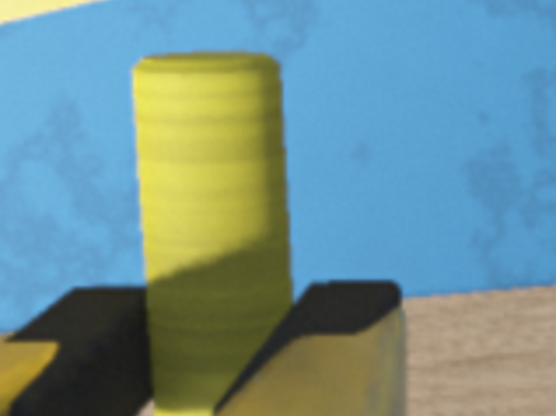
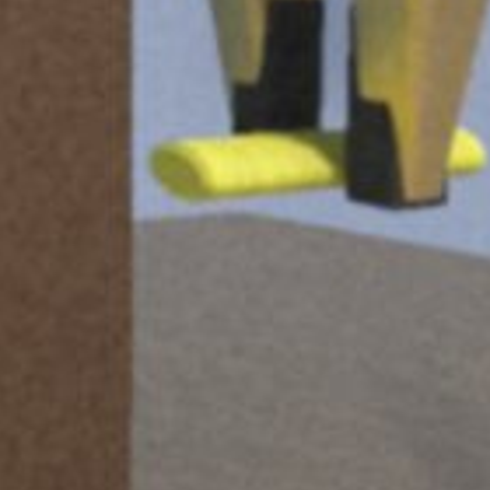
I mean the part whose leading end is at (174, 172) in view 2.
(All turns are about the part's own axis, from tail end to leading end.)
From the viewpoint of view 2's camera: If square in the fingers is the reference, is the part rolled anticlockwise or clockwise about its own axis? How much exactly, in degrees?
Clockwise, 6 degrees
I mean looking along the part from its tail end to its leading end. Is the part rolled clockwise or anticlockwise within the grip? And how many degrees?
Anticlockwise, 6 degrees
